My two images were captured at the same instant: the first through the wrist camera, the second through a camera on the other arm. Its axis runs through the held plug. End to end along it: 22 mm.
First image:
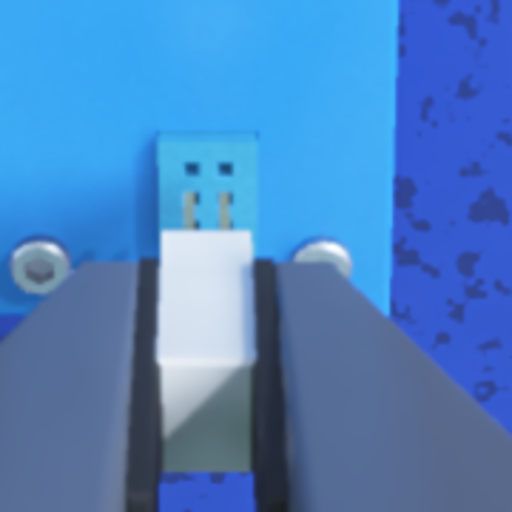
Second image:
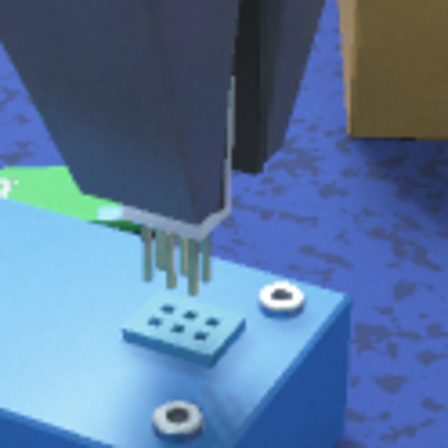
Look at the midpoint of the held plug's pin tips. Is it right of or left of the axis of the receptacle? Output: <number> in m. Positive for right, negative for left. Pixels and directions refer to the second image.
-0.001
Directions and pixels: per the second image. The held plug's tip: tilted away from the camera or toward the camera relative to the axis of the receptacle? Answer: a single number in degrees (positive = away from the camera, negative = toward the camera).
-1
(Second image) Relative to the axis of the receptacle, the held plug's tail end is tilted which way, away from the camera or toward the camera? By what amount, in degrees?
1 degree away
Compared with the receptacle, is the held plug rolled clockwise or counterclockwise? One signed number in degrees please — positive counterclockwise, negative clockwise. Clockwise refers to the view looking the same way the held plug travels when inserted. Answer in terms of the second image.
-1
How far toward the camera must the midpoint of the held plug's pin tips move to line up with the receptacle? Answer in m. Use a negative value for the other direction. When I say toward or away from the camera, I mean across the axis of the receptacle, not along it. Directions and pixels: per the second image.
0.000
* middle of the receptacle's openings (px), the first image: [207, 199]
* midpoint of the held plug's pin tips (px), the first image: [206, 225]
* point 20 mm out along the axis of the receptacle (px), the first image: [202, 363]
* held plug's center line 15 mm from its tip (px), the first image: [206, 351]
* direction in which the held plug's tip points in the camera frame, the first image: [0.00, -0.34, 0.94]
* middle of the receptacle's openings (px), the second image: [184, 321]
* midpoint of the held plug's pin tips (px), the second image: [177, 281]
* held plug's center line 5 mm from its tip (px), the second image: [176, 237]
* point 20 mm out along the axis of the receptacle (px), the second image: [180, 144]
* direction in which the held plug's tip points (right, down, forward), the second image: [-0.01, 0.81, 0.59]
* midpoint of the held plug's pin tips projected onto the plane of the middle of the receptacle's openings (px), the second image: [178, 320]
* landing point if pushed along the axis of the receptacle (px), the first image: [207, 191]
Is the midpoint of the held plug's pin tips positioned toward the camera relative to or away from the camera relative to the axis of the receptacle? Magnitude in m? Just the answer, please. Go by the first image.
0.001 m toward
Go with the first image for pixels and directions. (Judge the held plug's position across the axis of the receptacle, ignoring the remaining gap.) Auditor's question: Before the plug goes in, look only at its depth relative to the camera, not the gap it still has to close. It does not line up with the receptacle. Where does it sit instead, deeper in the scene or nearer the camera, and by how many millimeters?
Nearer the camera, 1 mm
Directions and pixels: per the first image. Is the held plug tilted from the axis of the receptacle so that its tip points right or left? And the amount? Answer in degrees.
1 degree left
